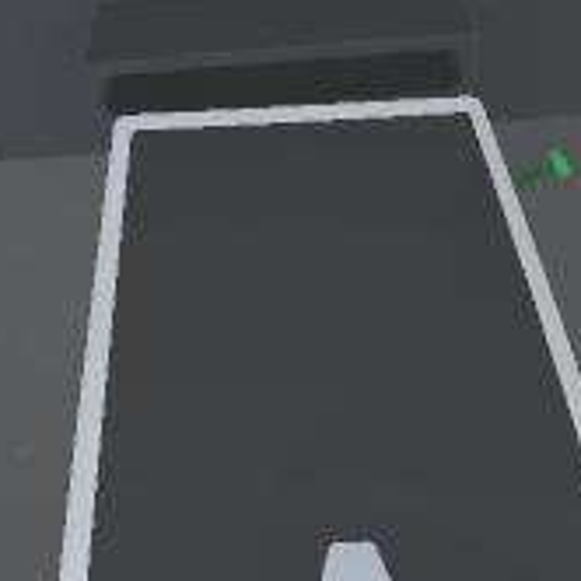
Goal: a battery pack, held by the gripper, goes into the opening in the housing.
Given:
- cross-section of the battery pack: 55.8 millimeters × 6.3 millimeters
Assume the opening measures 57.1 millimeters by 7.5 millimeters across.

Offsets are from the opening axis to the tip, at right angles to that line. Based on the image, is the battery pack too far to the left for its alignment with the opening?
No

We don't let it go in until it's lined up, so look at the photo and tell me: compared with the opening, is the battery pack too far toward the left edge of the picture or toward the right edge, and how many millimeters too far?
Toward the right edge, 1.9 mm

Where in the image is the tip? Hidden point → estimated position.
(299, 122)

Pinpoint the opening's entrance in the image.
(283, 85)

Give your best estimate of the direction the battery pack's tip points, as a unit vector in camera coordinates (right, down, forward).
[0.00, -0.49, 0.87]

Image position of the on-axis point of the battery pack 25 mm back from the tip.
(311, 220)

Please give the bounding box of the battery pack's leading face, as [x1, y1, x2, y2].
[119, 99, 475, 143]

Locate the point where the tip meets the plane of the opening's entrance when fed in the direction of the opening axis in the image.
(296, 95)

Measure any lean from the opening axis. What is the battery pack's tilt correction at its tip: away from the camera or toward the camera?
The tip needs 2° away from the camera.

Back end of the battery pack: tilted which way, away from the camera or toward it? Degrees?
Away from the camera, 2°

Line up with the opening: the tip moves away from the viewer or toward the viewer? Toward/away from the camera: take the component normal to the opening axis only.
toward

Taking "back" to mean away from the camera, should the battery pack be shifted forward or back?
forward

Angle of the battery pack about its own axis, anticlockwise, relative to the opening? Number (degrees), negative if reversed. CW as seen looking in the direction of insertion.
-2

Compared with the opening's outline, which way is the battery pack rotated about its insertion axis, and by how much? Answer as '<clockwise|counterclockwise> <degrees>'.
clockwise 2
